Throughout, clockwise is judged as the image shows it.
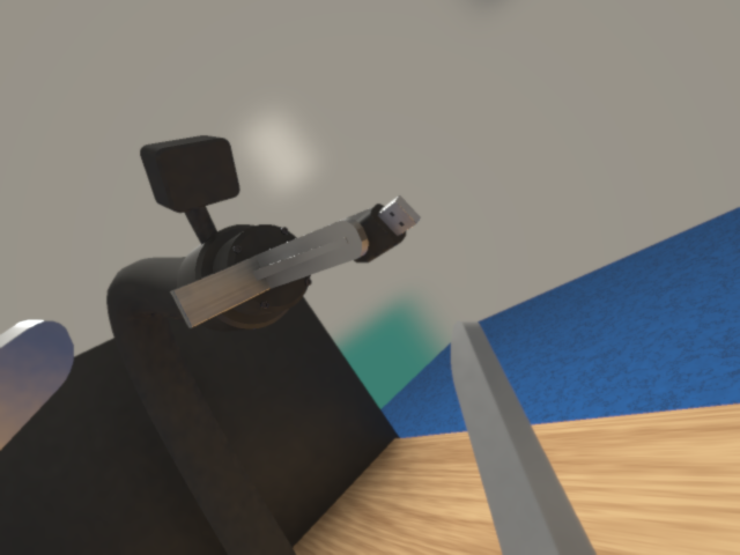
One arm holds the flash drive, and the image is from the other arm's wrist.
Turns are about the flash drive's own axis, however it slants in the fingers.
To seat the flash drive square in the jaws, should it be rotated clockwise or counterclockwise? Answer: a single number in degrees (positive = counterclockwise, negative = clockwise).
-20
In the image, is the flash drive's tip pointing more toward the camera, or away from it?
Toward
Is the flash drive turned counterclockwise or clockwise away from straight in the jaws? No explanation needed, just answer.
Counterclockwise
